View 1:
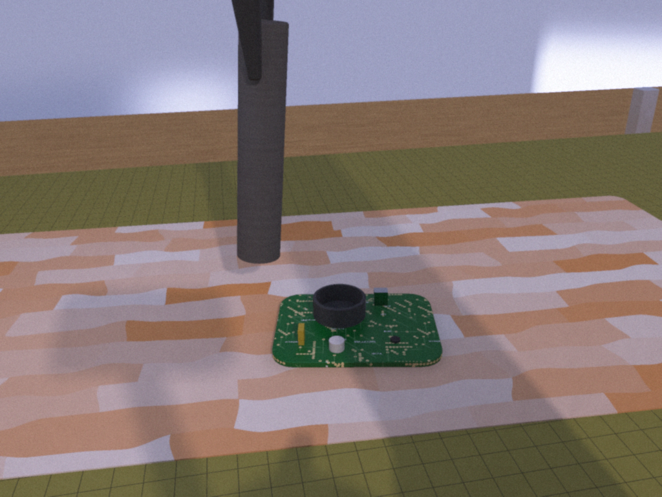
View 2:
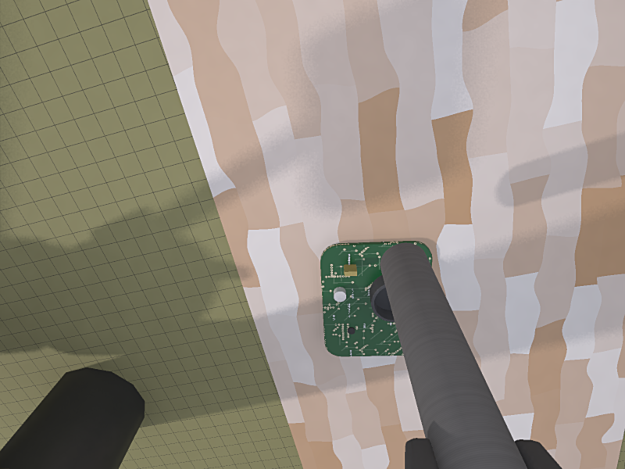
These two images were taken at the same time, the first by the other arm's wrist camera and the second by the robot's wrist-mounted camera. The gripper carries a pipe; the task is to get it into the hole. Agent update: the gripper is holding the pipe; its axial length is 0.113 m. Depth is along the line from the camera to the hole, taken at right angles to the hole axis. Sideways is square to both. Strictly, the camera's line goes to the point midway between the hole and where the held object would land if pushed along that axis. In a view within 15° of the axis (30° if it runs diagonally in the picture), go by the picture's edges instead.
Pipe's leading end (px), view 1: [258, 254]
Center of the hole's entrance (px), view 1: [339, 296]
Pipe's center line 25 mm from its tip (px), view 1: [259, 209]
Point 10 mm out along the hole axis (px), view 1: [339, 279]
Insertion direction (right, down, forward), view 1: [0.02, 0.90, 0.43]
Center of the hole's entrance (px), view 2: [395, 302]
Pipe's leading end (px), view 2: [403, 262]
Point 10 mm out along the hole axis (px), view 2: [398, 313]
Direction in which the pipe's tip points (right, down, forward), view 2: [0.00, -0.50, 0.87]
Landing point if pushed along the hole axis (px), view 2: [394, 239]
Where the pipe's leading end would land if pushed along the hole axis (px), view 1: [262, 298]
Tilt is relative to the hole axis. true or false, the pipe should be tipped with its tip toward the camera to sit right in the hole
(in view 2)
false
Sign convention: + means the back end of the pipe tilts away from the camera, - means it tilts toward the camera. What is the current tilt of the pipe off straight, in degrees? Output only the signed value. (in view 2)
+5
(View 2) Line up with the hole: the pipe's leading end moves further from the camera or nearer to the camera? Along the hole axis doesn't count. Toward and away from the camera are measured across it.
Further
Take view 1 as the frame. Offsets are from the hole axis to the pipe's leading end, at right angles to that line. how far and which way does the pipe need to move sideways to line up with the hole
41.3 mm right
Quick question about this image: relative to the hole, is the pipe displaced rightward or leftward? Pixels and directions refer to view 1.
It's displaced leftward.
